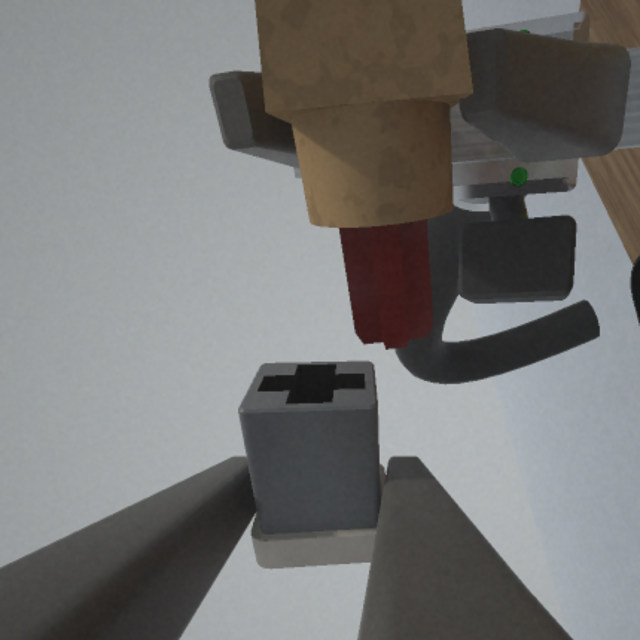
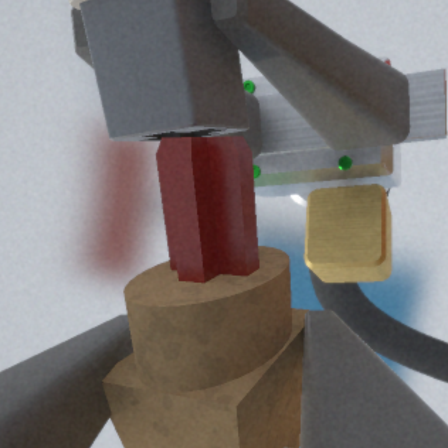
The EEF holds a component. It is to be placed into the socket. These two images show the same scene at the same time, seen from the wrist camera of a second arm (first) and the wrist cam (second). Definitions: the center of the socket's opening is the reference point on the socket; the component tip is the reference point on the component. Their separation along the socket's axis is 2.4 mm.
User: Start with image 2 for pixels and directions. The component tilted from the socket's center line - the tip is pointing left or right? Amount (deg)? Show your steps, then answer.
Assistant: Tip at (202, 137)
50 mm back along its center line: (229, 419)
If it were straight, that would be at (251, 428)
The difference has a component of 20.0 px left
At about 5.58 px/mm, that's 20.0 / 5.58 = 3.6 mm
Its rear end leans asin(3.6 / 50) = 4° that way, so its tip points right
Final answer: Right, 4 deg
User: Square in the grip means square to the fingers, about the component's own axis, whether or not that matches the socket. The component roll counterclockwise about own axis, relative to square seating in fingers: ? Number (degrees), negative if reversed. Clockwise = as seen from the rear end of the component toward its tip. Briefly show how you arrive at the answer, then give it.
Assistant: Across its tip, its midline runs from (169, 137) to (237, 136)
Square in the fingers, that would run from (163, 138) to (240, 136)
So it's rolled about 19° counterclockwise
Final answer: 19
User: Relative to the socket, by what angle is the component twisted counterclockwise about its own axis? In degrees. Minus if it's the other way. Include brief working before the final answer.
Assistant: Across its tip, its midline runs from (169, 137) to (237, 136)
Matched to the socket, that would run from (170, 137) to (236, 136)
So it's rolled about 2° clockwise
Final answer: -2
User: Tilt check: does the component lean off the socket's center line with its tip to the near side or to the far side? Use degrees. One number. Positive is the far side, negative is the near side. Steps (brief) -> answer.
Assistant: Tip at (202, 137)
50 mm back along its center line: (229, 419)
If it were straight, that would be at (251, 428)
The difference has a component of 11.5 px to the far side
At about 2.88 px/mm, that's 11.5 / 2.88 = 4.0 mm
Its rear end leans asin(4.0 / 50) = 5° that way, so its tip points to the near side
Final answer: -5
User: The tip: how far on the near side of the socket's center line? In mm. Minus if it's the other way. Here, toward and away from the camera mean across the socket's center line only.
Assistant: 20.1
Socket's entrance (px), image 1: (313, 382)
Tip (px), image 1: (395, 337)
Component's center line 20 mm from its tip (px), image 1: (382, 217)
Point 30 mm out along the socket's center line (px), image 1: (291, 154)
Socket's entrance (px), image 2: (183, 135)
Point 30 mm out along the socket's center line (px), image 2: (210, 286)
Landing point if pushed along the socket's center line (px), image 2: (199, 120)
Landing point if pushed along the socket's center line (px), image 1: (395, 350)
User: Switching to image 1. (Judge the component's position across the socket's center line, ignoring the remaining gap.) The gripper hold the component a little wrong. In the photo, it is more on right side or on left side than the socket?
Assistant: Right side
